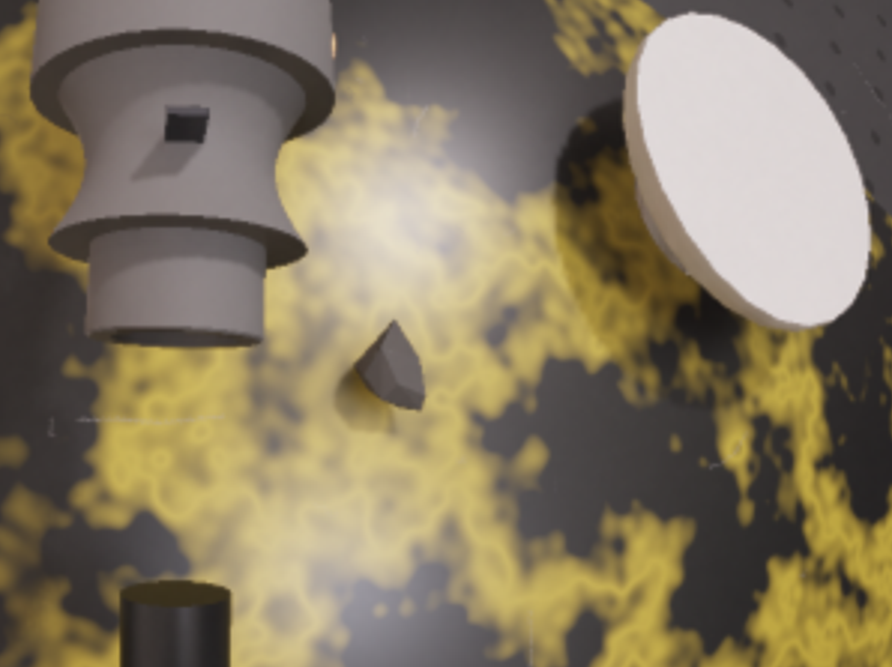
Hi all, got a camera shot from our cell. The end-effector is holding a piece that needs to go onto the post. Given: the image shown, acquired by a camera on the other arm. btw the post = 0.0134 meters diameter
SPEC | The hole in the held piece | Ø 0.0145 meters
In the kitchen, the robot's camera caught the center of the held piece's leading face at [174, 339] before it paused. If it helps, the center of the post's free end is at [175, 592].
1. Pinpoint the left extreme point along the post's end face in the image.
[119, 592]
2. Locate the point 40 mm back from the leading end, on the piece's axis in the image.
[184, 25]
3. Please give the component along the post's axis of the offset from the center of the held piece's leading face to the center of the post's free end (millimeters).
29.9 mm
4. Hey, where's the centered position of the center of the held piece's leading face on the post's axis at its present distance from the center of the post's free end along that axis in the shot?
[176, 343]
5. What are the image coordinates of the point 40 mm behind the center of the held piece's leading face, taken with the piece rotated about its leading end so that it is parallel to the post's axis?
[172, 23]
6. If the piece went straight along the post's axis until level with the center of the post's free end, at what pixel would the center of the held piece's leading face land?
[174, 601]
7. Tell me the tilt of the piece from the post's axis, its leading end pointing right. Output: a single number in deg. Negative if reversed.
-2.2
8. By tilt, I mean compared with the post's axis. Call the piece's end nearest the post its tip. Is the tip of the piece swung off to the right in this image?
No.
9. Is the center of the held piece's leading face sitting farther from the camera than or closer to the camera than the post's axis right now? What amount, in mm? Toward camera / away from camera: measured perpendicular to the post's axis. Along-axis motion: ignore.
closer, 4.1 mm
